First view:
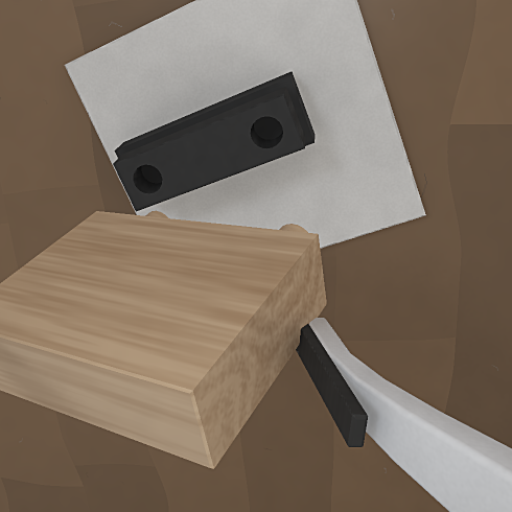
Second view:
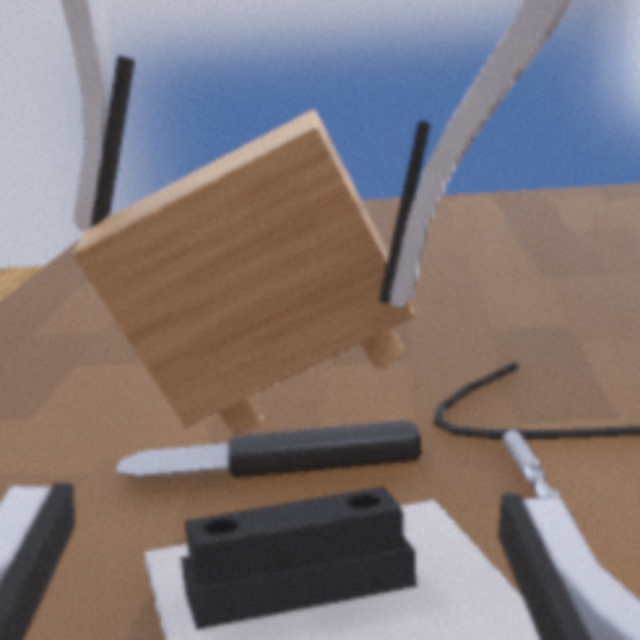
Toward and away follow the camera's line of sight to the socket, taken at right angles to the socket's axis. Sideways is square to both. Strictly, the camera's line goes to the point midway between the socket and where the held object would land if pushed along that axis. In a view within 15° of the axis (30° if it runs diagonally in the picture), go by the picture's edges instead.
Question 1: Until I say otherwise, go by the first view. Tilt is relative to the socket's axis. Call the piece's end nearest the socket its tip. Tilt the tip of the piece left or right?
Left
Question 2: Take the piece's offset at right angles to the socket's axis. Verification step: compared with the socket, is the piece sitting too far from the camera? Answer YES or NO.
YES
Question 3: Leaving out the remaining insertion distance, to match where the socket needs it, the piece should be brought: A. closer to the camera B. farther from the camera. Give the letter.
A
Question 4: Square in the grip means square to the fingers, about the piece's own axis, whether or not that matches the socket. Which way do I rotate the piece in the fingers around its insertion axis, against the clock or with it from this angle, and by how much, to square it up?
With the clock, 19°
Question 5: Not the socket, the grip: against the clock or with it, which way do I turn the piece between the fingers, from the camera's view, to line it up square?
with
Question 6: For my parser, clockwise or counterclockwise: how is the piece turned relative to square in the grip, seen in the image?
counterclockwise
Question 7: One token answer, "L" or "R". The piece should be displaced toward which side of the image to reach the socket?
L
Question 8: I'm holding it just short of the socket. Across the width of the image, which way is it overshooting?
To the right.
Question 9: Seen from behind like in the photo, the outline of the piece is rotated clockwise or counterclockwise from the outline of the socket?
clockwise
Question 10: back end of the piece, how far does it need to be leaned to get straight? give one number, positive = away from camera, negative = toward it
-19°
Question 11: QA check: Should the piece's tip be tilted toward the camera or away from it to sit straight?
The tip should be tilted 19° away from the camera.
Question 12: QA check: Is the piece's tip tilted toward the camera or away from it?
The tip is tilted 19° toward the camera.
